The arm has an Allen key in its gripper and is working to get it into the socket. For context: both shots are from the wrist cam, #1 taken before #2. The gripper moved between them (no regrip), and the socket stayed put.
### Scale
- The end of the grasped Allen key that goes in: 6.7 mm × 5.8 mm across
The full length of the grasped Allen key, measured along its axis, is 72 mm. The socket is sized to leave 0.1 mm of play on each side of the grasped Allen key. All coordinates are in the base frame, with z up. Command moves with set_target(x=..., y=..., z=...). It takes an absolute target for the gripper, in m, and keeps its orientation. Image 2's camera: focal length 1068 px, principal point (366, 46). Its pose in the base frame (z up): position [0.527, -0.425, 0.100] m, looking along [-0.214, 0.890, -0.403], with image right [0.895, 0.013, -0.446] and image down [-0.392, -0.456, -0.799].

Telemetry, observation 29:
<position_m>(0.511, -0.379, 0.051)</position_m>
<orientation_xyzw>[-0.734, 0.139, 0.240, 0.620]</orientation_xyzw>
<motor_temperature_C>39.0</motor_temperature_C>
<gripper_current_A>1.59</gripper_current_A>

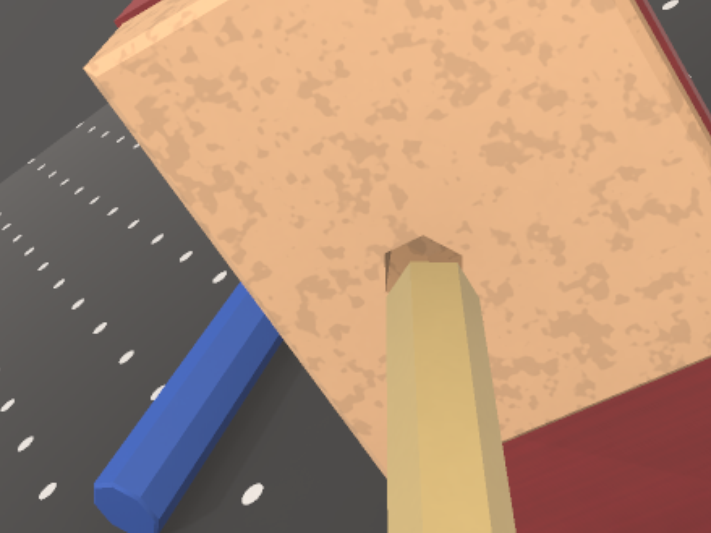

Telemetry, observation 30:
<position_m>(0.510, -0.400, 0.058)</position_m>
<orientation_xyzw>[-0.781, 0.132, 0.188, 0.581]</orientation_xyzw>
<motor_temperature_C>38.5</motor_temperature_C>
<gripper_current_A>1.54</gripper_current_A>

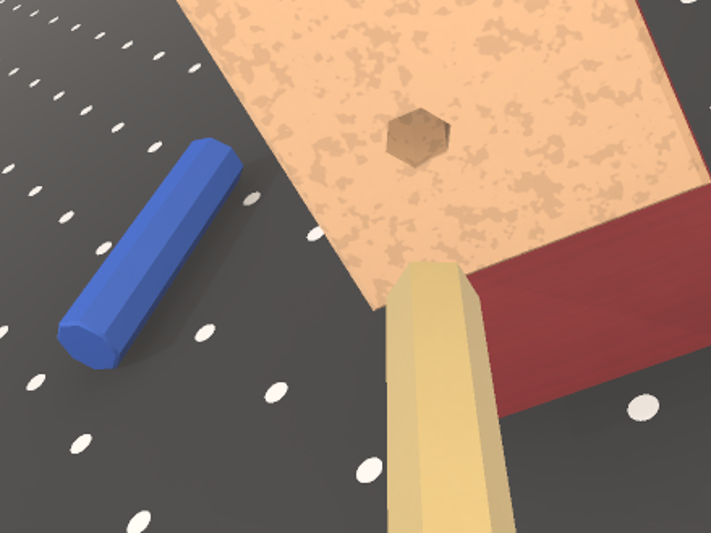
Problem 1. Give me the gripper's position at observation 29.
(0.511, -0.379, 0.051)
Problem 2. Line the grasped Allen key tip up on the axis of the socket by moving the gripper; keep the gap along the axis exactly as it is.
set_target(x=0.508, y=-0.400, z=0.054)
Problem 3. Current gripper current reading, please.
1.54 A
